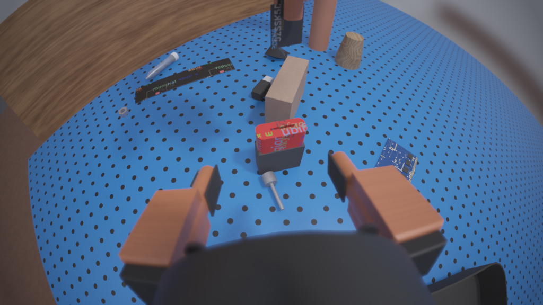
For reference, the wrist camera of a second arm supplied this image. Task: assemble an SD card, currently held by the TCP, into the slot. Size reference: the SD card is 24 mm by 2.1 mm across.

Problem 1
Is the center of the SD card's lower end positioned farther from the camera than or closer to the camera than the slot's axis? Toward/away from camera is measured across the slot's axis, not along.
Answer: farther
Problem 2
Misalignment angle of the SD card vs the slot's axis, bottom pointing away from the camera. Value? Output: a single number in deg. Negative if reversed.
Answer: -5
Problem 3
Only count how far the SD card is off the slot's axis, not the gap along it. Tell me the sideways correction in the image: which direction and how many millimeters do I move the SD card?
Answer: Right, 3 mm
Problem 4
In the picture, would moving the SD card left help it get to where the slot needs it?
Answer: No
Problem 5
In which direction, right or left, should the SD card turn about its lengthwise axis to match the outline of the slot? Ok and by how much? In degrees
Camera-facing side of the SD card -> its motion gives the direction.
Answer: 12 deg left
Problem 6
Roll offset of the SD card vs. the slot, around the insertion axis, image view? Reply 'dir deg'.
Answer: ccw 12
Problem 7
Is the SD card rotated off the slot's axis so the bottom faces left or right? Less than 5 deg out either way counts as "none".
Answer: none
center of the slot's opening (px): (282, 127)
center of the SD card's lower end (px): (286, 45)
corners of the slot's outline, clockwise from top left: (270, 128), (294, 124), (295, 126), (270, 130)
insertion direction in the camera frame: [-0.03, 0.53, 0.85]
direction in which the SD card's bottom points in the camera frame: [0.00, 0.61, 0.79]
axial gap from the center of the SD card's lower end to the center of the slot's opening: 85 mm
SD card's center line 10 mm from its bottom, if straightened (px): (287, 33)
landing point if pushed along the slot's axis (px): (280, 121)
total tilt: 6 deg
